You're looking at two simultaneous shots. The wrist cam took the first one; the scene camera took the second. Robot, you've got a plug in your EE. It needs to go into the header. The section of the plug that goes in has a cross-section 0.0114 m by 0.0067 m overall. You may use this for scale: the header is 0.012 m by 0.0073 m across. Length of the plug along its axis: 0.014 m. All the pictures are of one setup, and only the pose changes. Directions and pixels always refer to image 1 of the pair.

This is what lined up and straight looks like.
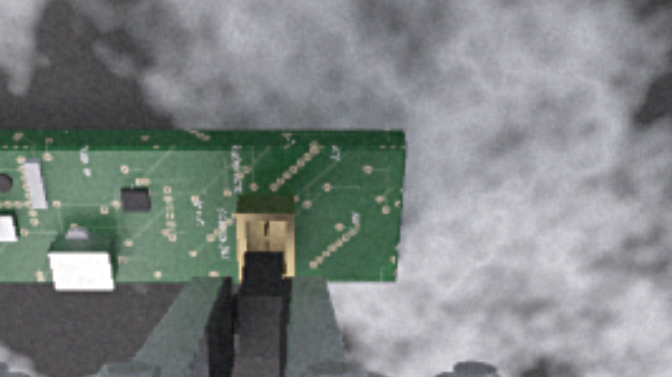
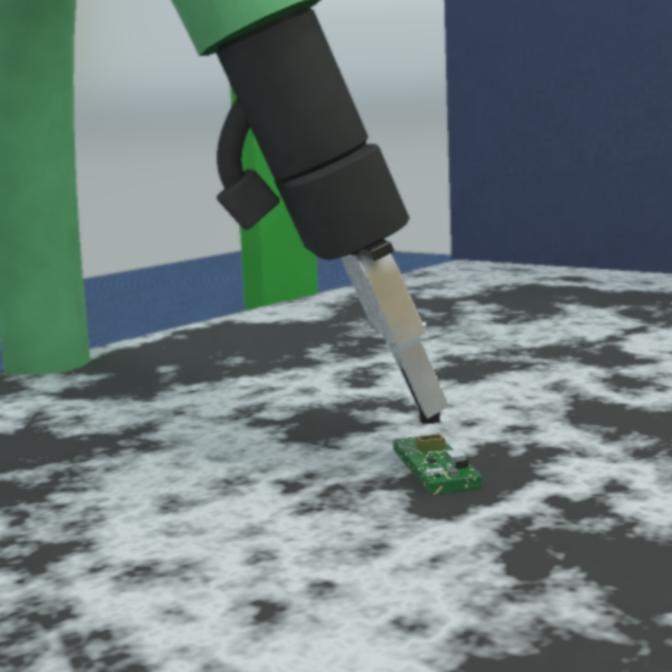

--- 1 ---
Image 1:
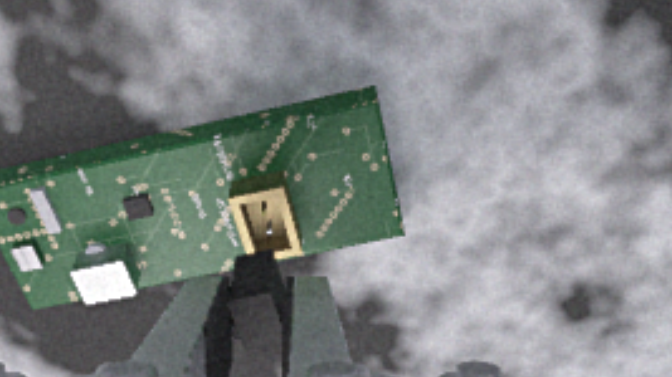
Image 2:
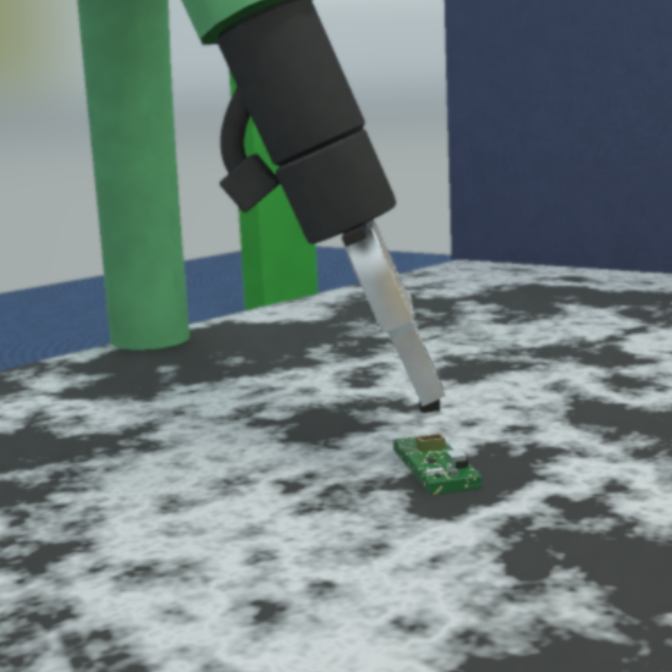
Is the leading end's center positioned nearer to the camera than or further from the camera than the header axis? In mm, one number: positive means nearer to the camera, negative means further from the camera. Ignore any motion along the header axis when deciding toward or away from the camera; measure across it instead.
-0.1
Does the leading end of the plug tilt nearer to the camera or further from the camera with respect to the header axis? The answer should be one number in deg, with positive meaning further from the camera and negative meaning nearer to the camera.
0
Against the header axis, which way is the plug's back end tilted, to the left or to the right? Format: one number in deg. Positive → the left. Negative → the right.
0
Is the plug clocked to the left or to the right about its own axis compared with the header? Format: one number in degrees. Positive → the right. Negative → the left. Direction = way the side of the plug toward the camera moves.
0
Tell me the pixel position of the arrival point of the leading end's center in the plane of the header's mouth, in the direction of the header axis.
(265, 227)
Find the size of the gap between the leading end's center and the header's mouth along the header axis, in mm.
16.4 mm

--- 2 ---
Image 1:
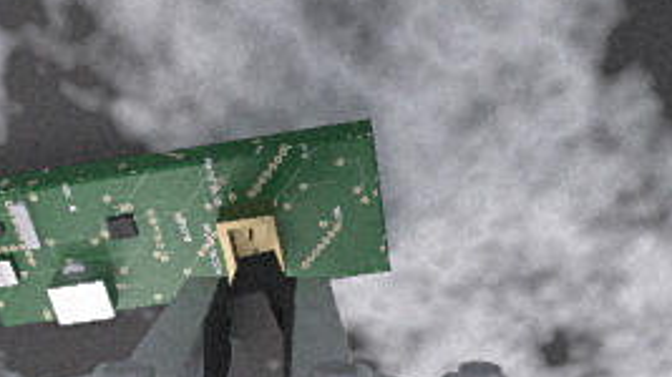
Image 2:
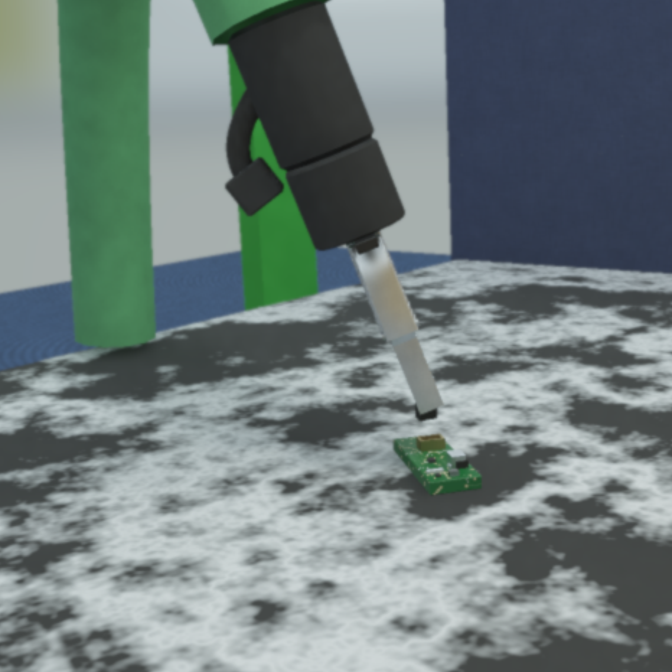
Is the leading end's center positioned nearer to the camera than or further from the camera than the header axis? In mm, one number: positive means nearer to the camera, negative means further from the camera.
+2.0
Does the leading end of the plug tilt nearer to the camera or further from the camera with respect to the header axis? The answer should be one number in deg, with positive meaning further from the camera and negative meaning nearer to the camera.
-1
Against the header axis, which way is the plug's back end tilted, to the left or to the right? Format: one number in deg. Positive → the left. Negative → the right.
+6
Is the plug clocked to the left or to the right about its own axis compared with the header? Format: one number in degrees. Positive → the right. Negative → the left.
-9
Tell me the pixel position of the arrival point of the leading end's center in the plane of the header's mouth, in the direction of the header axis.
(269, 246)
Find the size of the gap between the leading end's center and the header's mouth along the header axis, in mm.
10.9 mm

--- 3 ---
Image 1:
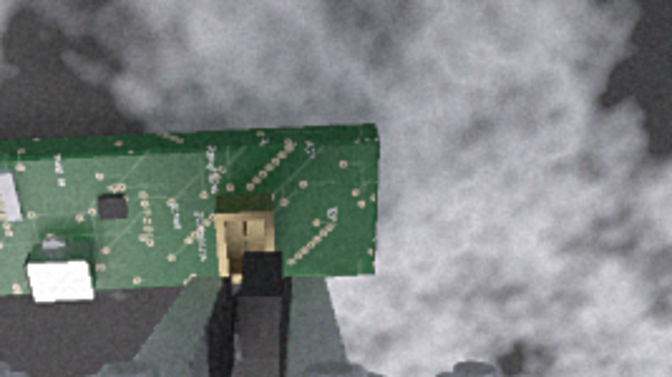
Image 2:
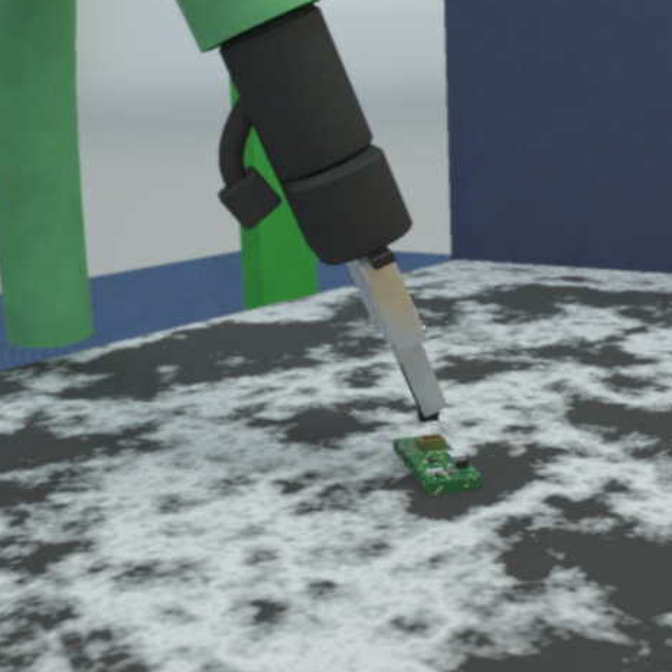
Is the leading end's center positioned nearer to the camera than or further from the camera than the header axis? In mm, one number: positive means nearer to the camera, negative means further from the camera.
+0.1
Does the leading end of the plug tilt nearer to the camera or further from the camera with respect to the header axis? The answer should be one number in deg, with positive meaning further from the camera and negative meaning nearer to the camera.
0
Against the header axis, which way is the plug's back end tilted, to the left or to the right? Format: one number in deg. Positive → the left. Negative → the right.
+4
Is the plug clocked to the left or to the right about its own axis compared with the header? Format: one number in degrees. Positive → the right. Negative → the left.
+1
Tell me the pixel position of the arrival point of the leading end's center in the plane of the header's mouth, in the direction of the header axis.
(262, 246)
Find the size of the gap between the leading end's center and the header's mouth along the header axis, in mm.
9.9 mm
